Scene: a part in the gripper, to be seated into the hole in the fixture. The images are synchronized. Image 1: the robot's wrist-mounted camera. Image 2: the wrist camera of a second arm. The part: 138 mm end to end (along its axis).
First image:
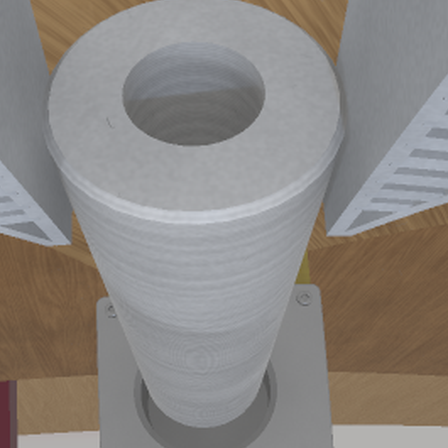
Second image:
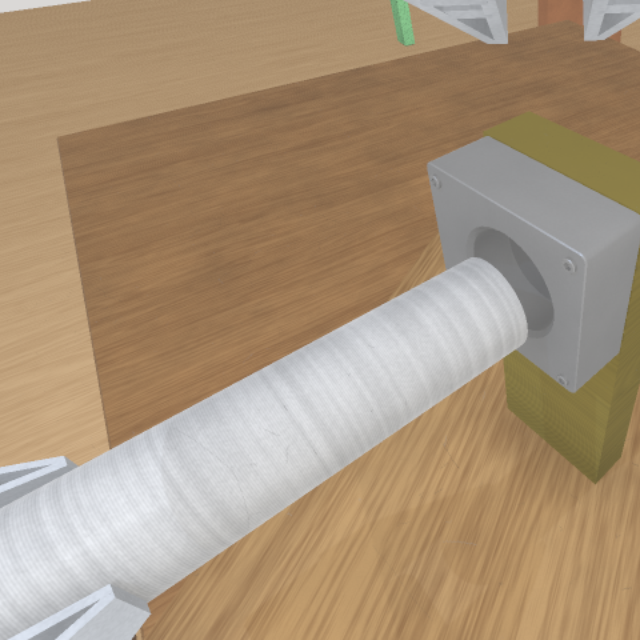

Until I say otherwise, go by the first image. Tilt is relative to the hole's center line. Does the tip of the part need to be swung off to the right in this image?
Yes.
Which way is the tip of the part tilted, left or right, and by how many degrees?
Left, 2 degrees
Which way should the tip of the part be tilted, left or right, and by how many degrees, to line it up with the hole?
Right, 2 degrees
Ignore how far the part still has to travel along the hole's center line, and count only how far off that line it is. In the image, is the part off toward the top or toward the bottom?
Top
